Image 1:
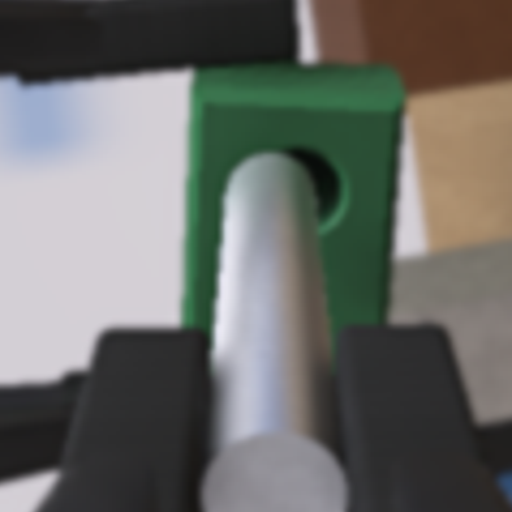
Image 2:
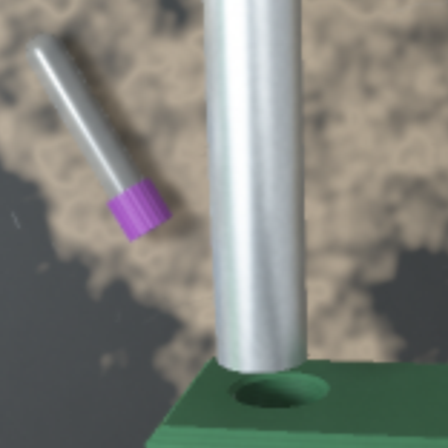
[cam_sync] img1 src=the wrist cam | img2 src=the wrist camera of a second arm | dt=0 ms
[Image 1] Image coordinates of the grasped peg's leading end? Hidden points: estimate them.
(270, 195)
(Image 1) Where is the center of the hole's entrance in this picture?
(299, 193)
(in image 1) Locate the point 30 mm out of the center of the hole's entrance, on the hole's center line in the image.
(307, 295)
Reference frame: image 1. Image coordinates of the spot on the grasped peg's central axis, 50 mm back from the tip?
(273, 406)
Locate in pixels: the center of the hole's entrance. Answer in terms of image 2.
(279, 389)
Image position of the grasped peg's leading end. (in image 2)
(262, 357)
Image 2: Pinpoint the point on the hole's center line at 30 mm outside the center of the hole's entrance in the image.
(270, 82)
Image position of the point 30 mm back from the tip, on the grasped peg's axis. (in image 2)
(252, 36)
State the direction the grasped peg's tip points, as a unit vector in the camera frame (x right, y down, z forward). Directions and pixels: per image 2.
[0.01, 0.94, 0.34]
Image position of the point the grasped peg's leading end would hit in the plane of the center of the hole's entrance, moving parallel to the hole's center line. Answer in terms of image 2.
(264, 399)
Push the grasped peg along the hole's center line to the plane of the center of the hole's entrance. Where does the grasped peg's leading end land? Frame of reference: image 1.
(270, 183)
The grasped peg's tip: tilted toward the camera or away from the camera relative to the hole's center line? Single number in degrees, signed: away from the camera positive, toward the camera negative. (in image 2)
0
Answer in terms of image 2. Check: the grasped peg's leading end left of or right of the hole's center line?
Left
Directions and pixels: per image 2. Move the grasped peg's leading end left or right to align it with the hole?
Right
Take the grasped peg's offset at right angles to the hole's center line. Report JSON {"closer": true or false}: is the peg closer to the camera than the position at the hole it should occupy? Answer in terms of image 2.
{"closer": true}
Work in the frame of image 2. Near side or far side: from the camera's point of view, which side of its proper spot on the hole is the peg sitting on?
Near side
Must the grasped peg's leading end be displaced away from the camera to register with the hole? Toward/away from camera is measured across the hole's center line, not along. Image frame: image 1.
Yes
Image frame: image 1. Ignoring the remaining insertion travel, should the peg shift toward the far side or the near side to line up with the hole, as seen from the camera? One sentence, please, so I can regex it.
It should shift toward the far side.
